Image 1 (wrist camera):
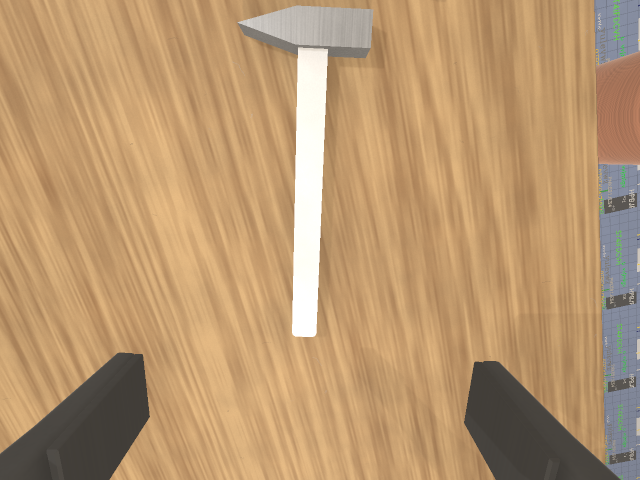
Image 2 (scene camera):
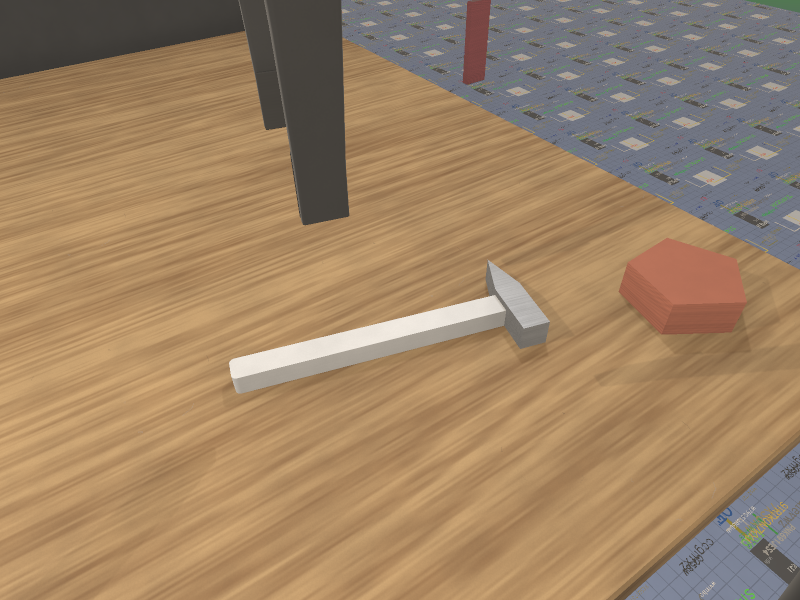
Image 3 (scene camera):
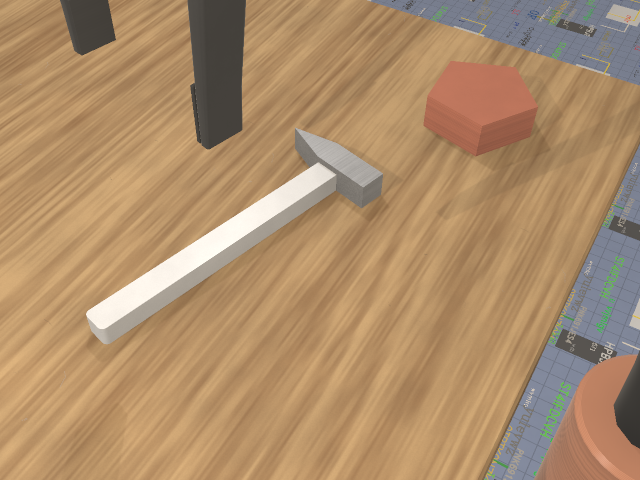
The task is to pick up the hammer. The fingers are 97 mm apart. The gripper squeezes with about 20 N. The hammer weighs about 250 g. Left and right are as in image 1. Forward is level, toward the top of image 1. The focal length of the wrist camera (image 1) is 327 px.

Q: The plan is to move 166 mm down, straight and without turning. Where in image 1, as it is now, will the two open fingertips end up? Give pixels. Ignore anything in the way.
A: (252, 244) and (374, 247)

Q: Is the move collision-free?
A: No
